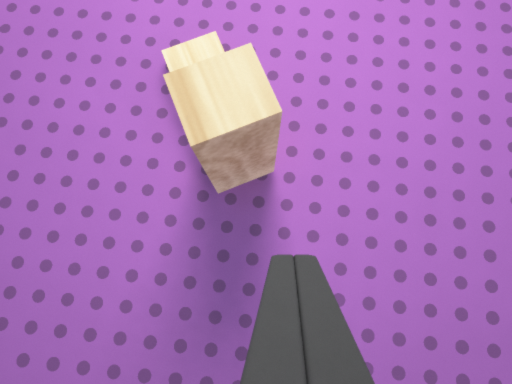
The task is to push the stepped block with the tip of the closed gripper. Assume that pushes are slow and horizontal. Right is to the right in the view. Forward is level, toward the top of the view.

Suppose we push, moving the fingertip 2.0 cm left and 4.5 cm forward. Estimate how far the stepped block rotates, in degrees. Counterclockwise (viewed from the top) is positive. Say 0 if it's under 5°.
0

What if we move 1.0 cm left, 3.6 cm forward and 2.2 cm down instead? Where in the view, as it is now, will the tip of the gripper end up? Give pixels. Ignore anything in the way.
[261, 171]

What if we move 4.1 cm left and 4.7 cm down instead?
[192, 264]

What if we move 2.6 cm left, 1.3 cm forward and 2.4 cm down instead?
[220, 231]

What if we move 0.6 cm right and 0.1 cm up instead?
[313, 263]

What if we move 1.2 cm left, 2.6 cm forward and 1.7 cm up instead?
[254, 166]

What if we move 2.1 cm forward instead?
[291, 196]
